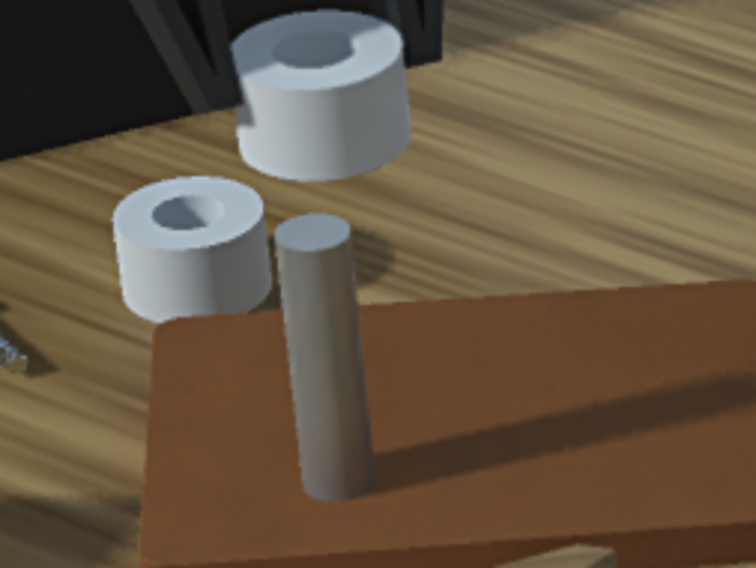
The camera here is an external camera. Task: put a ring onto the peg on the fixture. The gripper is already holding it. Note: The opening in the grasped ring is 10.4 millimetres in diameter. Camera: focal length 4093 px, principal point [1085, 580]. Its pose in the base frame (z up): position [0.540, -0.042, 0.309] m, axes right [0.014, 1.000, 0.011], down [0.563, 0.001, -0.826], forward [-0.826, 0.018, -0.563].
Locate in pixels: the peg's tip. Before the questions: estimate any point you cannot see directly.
[312, 232]
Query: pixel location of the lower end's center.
[326, 141]
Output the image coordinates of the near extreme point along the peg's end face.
[314, 250]
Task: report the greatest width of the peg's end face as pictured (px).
76
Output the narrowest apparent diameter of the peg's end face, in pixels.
36
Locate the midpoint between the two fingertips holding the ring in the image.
[318, 88]
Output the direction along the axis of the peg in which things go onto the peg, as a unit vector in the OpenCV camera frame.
[-0.01, 0.83, 0.56]
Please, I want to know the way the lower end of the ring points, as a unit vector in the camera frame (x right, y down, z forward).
[0.00, 0.82, 0.57]
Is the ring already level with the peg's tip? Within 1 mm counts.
No
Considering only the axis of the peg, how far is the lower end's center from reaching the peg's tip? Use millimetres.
13.1 mm
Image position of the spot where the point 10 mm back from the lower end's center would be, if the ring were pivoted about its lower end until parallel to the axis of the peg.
[318, 70]
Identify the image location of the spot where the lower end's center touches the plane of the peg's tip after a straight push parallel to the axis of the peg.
[335, 232]
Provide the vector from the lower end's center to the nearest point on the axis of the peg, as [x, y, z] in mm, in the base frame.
[-0.2, -3.0, 0.0]
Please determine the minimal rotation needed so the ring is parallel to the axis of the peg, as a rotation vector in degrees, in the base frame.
[-1, 0, 0]
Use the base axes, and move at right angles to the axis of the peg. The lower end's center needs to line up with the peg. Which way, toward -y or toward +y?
-y
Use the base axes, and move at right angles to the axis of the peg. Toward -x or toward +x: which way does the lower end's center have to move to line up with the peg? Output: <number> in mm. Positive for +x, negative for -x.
-0.2
